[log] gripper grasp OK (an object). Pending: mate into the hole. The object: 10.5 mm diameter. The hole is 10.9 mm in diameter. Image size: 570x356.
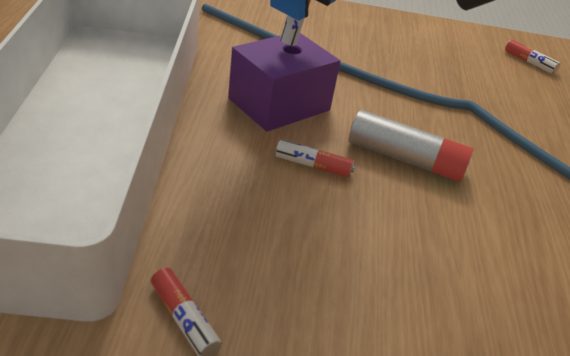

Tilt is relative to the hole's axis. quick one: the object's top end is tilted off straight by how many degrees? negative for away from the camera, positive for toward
-10°

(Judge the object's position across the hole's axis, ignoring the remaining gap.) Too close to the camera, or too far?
Too close.

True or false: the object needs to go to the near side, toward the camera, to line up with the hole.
False

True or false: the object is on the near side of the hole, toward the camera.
True

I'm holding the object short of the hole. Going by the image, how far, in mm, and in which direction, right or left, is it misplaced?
3.4 mm, left

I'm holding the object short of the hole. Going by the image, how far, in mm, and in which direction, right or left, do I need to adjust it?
3.4 mm, right

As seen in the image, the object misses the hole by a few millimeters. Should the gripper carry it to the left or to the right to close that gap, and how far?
To the right, 3.4 mm

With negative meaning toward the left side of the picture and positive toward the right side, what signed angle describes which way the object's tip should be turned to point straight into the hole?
+10°

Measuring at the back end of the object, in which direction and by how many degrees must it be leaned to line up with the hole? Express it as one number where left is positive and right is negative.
+10°

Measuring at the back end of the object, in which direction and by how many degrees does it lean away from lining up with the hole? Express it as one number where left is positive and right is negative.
-10°
